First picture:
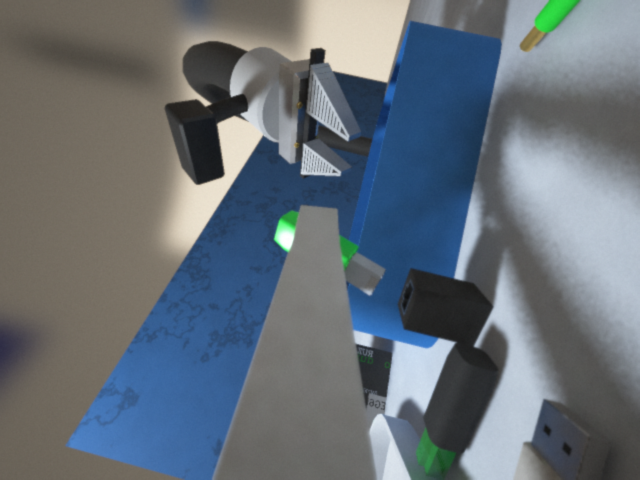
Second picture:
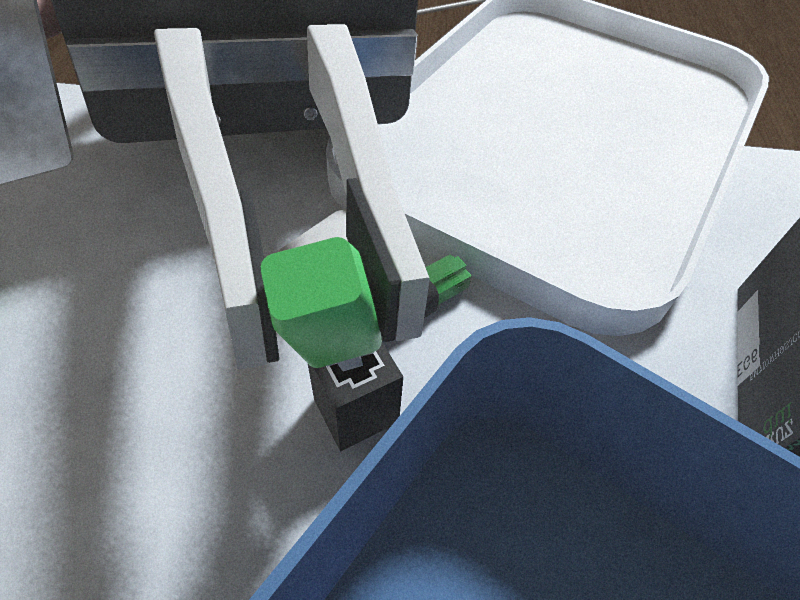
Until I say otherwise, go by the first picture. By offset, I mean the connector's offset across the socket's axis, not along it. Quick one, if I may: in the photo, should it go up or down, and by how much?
Down, 3.0 mm
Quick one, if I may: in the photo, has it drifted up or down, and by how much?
Up, 3.0 mm
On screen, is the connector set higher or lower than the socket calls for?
higher
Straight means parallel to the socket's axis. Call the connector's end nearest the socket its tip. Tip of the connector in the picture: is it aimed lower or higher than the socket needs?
lower
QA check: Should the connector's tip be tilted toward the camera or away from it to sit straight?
The tip should be tilted 8° away from the camera.
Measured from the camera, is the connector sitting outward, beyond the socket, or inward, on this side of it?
Outward
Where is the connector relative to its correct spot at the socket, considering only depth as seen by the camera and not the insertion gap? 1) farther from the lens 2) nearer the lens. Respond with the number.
1
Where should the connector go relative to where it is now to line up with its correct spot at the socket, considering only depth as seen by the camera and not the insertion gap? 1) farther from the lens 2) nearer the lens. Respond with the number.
2
